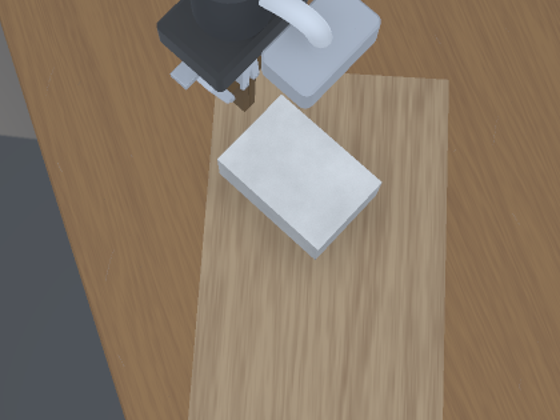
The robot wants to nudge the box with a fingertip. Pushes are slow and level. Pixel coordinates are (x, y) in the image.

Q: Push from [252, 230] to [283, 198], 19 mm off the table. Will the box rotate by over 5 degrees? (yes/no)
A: no
